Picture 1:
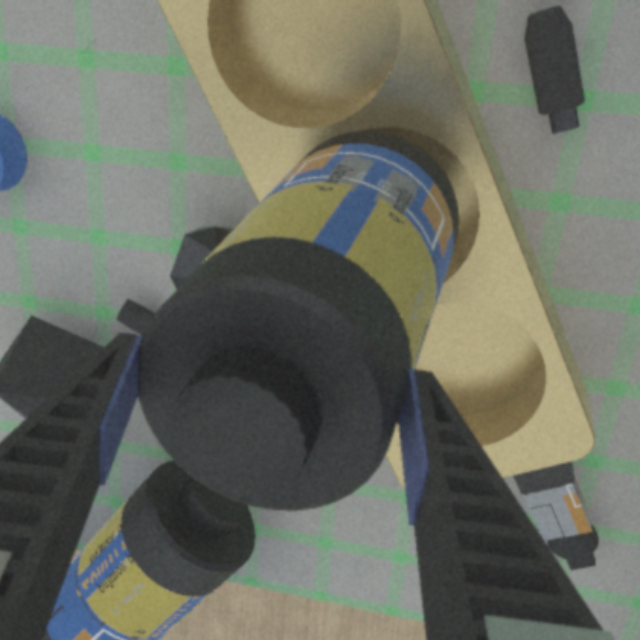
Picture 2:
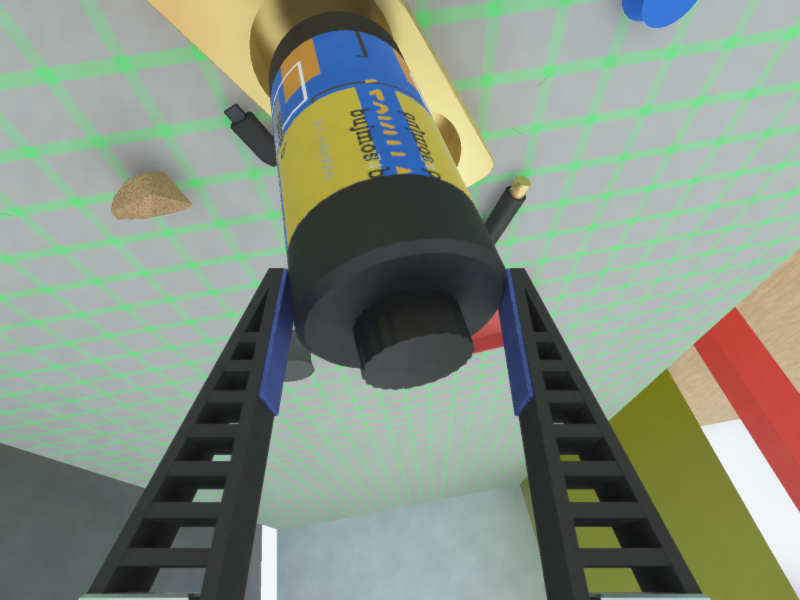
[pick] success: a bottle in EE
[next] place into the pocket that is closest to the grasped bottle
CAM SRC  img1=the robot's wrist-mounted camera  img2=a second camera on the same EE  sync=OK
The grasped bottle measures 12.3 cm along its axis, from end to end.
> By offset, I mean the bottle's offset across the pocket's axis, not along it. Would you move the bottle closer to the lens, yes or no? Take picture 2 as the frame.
Yes
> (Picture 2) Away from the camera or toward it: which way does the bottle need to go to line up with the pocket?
toward
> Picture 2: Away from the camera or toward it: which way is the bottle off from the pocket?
away
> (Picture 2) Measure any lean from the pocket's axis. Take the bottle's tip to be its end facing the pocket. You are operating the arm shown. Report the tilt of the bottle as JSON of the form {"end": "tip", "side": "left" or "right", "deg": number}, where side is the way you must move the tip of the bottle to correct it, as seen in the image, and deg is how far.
{"end": "tip", "side": "right", "deg": 3.9}
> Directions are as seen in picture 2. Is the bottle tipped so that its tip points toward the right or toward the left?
Its tip points toward the left.
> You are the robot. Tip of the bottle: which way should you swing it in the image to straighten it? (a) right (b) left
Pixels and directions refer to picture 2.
a
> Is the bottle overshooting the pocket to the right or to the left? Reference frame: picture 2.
right
